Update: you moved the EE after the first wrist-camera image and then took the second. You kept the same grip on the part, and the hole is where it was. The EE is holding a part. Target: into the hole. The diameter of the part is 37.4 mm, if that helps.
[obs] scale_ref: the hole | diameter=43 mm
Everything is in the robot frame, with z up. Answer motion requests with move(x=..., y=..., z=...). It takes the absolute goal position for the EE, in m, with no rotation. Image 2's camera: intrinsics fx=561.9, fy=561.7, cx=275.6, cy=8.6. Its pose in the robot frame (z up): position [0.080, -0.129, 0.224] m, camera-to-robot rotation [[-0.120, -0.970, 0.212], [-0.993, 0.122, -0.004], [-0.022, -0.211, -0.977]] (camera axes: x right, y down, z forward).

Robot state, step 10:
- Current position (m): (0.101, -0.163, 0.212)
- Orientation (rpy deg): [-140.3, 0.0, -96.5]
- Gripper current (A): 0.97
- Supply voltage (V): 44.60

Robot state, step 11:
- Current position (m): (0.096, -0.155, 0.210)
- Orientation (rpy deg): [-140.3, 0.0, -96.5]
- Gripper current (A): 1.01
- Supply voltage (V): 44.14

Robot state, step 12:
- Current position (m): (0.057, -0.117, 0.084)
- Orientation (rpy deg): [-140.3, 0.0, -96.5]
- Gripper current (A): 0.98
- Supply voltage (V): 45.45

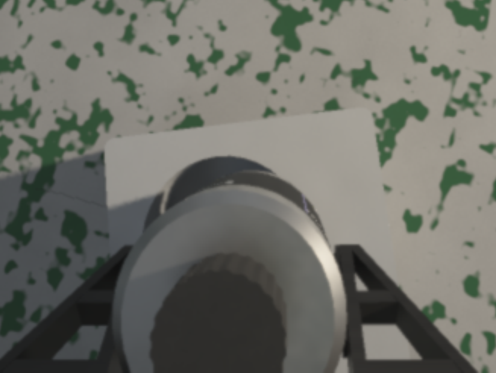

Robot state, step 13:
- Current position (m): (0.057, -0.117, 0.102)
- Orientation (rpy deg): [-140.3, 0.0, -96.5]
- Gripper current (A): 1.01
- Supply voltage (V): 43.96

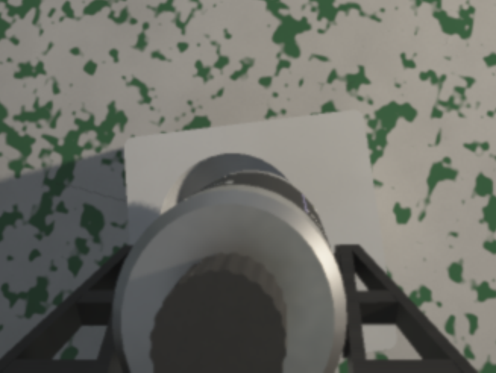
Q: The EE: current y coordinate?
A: -0.117 m
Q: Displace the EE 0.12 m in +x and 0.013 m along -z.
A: move(x=0.177, y=-0.117, z=0.089)
